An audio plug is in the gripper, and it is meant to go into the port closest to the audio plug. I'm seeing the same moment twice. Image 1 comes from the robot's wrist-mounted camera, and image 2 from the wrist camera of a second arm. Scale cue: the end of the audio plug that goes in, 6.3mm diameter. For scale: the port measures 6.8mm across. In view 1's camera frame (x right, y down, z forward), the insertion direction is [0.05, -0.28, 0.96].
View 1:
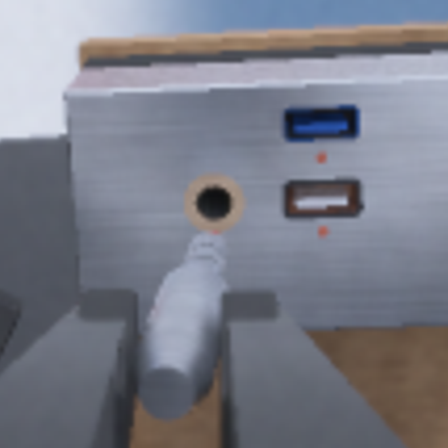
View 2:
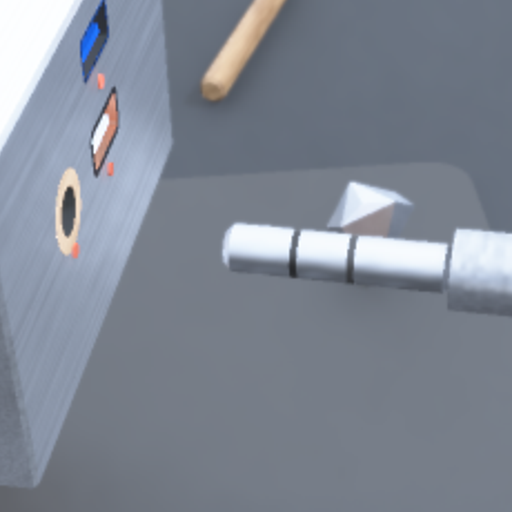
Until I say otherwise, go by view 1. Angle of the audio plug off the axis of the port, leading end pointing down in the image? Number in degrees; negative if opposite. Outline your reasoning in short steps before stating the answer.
Leading end at (208, 249)
50 mm back along its center line: (182, 340)
If it were straight, that would be at (199, 348)
The difference has a component of 6.9 px up in the image
At about 7.07 px/mm, that's 6.9 / 7.07 = 1.0 mm
Its back end leans asin(1.0 / 50) = 1° that way, so its leading end points down in the image
So: +1
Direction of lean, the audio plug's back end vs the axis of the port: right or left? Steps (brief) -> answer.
Leading end at (208, 249)
50 mm back along its center line: (182, 340)
If it were straight, that would be at (199, 348)
The difference has a component of 17.3 px left
At about 7.49 px/mm, that's 17.3 / 7.49 = 2.3 mm
Its back end leans asin(2.3 / 50) = 3° that way, so its leading end points right
So: Left
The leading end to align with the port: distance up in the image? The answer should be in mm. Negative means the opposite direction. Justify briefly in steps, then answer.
Leading end at (208, 249), port at (214, 203)
Gap along the axis ≈ 21.4 mm
Pushed straight in, it lands at (211, 218)
Its miss has a component of 15.5 px down in the image
Scale that way ≈ 5.24 px/mm
Offset = 15.5 / 5.24 = 3.0 mm
So: +3.0
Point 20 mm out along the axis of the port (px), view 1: (211, 230)
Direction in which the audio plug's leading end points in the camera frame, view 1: [0.10, -0.26, 0.96]
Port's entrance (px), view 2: (68, 211)
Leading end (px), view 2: (227, 246)
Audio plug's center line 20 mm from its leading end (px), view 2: (376, 261)
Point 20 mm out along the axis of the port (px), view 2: (216, 225)
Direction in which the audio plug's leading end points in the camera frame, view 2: [-0.98, -0.13, 0.14]
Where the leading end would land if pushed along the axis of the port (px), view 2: (70, 232)
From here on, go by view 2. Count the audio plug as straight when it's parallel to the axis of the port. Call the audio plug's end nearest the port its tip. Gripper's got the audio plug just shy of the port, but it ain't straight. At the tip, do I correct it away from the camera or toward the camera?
Toward
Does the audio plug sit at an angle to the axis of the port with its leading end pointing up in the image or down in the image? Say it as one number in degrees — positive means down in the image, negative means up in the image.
-1
